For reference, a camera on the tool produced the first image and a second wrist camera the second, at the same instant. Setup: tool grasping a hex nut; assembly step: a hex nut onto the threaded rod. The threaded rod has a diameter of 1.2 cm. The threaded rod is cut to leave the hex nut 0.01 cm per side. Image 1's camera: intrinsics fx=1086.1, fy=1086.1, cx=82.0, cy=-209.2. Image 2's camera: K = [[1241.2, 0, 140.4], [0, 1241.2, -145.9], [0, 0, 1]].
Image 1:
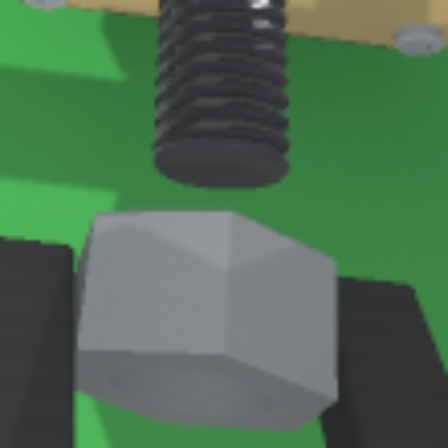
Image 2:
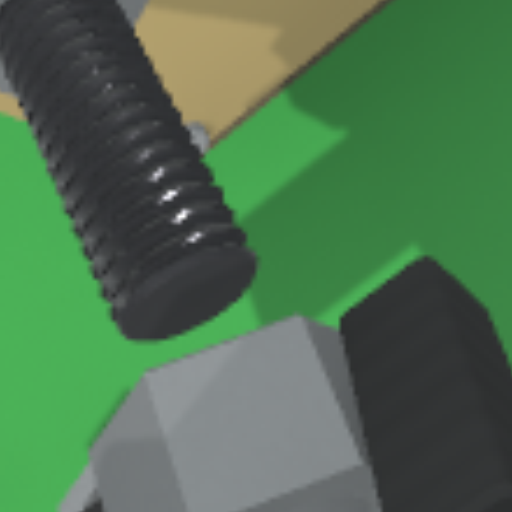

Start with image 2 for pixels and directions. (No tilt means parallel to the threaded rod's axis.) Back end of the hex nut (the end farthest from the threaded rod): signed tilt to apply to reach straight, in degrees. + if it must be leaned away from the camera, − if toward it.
3°
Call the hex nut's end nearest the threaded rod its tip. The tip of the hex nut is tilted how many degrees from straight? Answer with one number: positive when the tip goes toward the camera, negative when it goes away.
-3°
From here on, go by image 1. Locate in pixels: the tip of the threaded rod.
[221, 170]
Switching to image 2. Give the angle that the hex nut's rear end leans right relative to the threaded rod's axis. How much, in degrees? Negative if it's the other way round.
-6
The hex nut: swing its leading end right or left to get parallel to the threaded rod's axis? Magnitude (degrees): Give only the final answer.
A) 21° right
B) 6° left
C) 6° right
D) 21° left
B
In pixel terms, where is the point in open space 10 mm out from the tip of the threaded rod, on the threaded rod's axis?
[253, 428]
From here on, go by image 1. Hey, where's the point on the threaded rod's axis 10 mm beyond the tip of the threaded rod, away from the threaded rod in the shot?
[220, 298]
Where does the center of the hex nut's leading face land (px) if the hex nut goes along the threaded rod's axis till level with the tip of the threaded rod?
[202, 175]
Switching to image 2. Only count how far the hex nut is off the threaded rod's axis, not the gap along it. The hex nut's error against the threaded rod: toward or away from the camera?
Away
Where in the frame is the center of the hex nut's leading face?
[232, 393]
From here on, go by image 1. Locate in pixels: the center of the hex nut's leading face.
[201, 256]
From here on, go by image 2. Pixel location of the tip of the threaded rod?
[191, 300]
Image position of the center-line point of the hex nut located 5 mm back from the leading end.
[258, 462]
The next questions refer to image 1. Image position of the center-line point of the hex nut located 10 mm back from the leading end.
[191, 389]
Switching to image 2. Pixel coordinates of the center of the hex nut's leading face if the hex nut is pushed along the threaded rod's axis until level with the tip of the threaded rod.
[193, 312]
